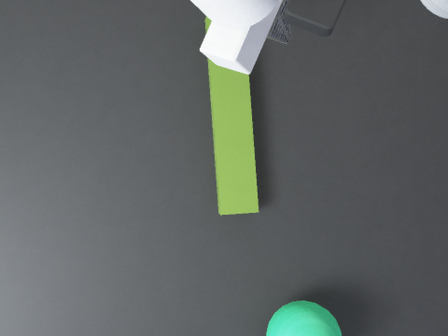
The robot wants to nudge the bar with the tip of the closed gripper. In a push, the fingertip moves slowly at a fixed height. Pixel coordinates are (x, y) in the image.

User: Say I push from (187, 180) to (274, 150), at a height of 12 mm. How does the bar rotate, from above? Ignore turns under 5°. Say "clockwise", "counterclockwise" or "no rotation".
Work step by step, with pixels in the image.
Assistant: In the image, it goes mostly right.
The center of mass is at (231, 114).
The push's line passes below the center of mass.
Pushing right, below the center of mass, turns it counterclockwise.
Answer: counterclockwise
